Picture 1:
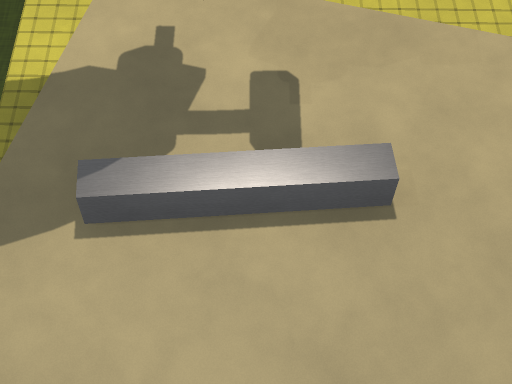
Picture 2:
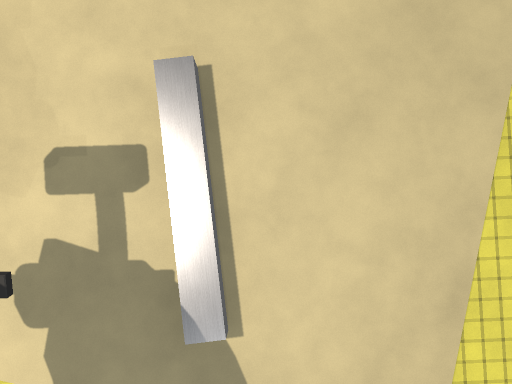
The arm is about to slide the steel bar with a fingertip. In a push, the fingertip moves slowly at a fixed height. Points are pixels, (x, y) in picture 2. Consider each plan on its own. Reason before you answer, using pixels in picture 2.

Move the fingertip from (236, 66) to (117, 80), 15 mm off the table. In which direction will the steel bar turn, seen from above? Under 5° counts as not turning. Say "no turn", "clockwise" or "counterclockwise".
Center of mass: (191, 198)
Looking along the push, its line passes 86 mm right of the center of mass.
Pushing on the right turns it counterclockwise.
Answer: counterclockwise

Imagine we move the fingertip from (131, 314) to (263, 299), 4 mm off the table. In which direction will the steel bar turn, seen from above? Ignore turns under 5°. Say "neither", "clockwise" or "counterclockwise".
Center of mass: (191, 198)
Looking along the push, its line passes 74 mm right of the center of mass.
Pushing on the right turns it counterclockwise.
Answer: counterclockwise
